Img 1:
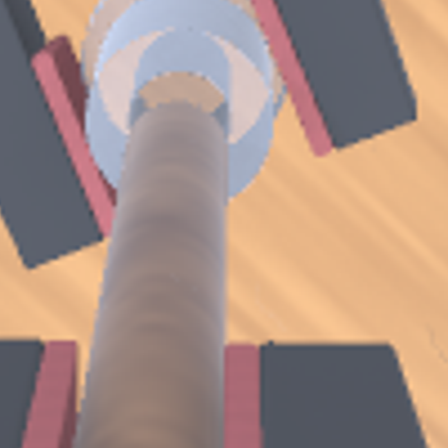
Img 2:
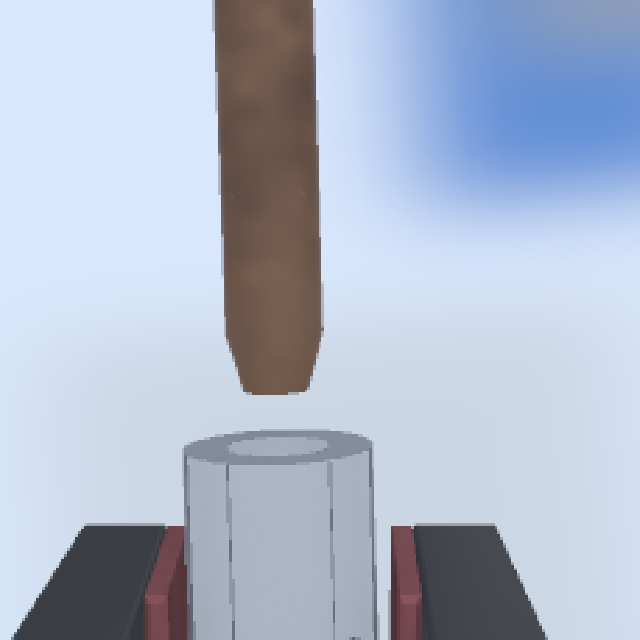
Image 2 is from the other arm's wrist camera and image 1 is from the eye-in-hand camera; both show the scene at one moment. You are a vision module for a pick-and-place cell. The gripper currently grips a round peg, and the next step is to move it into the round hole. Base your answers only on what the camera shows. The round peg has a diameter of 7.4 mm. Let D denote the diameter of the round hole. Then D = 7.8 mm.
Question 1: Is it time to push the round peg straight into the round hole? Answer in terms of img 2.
Yes. It's lined up and straight, so push it straight in.
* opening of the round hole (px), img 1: (179, 121)
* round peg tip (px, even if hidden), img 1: (178, 135)
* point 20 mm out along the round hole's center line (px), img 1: (172, 193)
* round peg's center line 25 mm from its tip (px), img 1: (169, 233)
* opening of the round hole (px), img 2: (277, 446)
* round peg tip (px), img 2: (276, 390)
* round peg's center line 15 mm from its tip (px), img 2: (269, 189)
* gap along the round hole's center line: 4.2 mm
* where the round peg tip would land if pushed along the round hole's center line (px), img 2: (277, 446)
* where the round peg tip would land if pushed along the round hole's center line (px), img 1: (179, 121)
